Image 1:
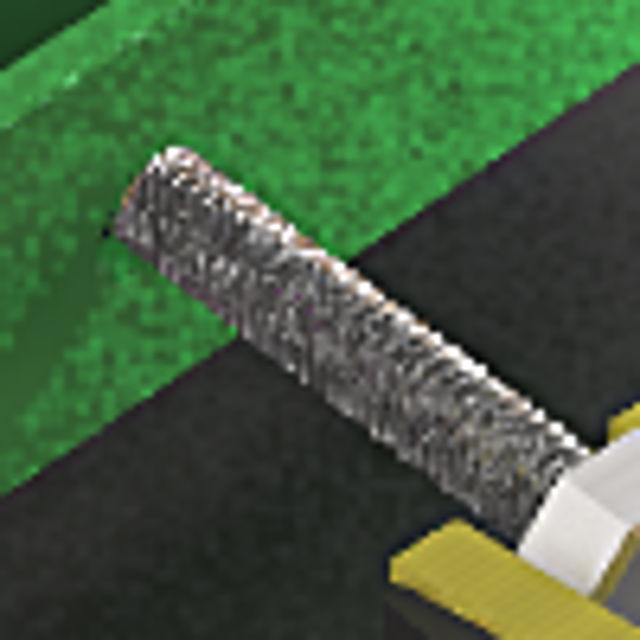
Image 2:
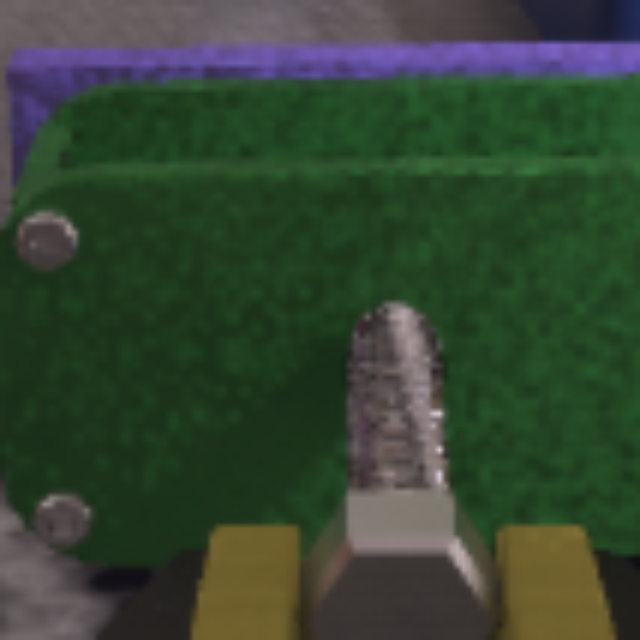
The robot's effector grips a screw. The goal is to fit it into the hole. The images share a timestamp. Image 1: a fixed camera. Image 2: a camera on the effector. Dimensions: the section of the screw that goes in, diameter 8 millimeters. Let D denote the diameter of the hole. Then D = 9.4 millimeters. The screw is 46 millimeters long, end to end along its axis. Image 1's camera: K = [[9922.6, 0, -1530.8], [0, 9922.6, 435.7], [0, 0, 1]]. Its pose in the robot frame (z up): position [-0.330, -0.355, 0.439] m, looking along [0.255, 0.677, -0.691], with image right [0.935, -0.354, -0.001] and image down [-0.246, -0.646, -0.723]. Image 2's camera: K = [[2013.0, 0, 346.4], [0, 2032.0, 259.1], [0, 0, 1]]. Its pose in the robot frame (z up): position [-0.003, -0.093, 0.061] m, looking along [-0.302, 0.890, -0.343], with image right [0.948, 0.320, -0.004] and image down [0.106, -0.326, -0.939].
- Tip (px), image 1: [151, 192]
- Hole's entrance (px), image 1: [143, 221]
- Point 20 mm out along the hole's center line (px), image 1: [372, 374]
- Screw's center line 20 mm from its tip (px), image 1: [370, 358]
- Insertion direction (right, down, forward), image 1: [-0.66, -0.52, 0.54]
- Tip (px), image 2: [394, 344]
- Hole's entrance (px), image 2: [395, 373]
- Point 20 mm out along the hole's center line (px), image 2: [410, 474]
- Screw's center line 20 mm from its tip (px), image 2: [396, 448]
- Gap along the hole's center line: 0 mm
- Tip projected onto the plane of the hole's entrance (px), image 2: [393, 342]
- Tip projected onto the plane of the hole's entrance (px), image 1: [147, 190]
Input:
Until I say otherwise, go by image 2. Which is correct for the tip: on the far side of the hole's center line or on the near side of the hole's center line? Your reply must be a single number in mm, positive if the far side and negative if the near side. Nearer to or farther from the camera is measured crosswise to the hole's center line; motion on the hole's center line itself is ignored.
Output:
-3
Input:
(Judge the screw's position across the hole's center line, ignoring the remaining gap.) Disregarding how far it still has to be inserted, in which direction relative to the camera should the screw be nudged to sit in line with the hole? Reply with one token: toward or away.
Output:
away
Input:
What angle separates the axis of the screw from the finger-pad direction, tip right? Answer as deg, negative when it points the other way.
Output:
0
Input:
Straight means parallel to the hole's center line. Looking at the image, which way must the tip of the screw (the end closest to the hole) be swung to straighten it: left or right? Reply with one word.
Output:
left
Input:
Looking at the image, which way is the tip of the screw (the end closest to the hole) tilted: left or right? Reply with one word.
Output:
right
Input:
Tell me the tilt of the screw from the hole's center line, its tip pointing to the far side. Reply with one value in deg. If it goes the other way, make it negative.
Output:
-1
